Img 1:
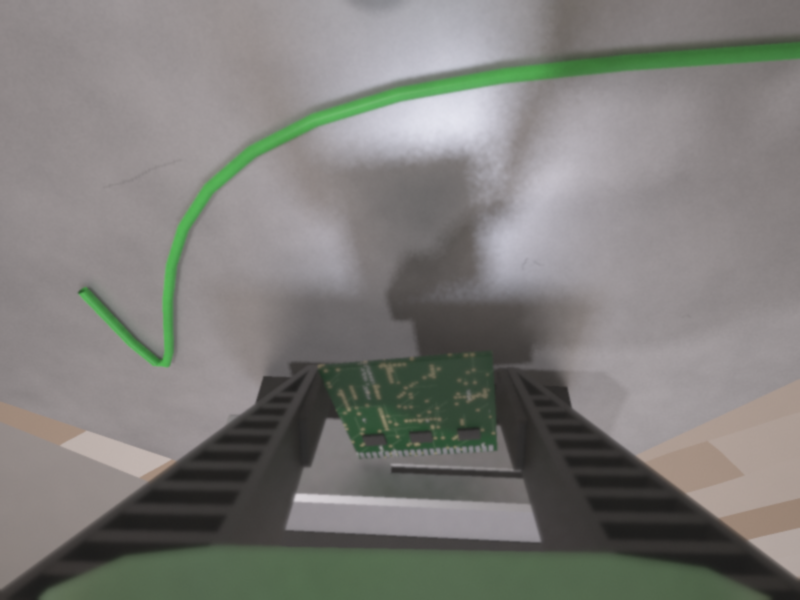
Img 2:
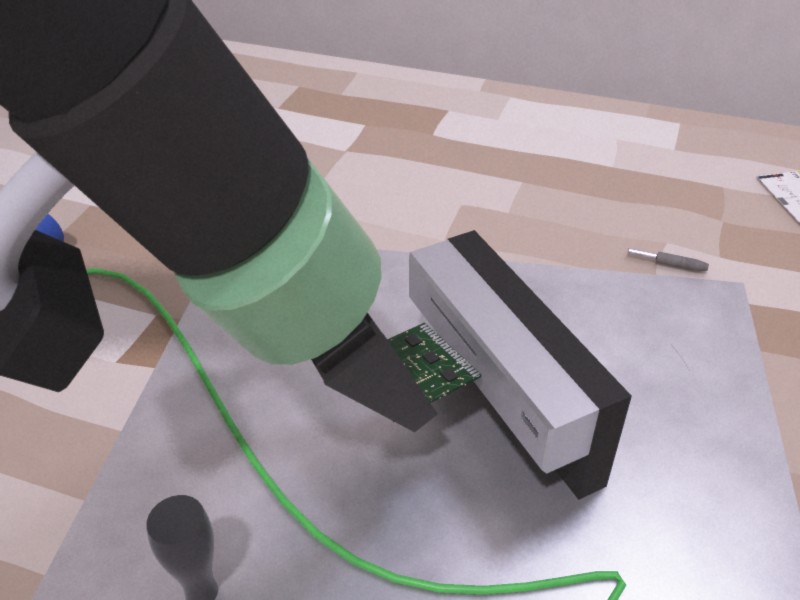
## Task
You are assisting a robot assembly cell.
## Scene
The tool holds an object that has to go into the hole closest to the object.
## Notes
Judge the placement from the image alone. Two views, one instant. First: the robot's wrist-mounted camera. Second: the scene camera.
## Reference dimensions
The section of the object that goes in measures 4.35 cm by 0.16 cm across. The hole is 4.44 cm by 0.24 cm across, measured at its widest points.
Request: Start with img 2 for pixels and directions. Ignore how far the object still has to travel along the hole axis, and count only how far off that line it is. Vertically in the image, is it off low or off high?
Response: Low

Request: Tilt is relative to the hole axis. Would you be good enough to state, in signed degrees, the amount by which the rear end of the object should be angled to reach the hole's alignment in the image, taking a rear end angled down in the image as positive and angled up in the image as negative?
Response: -4°

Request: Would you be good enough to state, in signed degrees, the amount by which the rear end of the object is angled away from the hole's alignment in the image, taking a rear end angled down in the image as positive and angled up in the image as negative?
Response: +4°

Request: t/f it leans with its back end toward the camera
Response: true

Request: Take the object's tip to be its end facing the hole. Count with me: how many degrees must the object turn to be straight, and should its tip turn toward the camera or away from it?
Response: 8 degrees, toward the camera.

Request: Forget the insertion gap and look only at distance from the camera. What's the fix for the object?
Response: Move it away from the camera.

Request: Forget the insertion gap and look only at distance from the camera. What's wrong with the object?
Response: Too close to the camera.

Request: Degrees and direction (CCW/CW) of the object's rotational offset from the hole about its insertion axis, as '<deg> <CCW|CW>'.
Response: 2 CCW
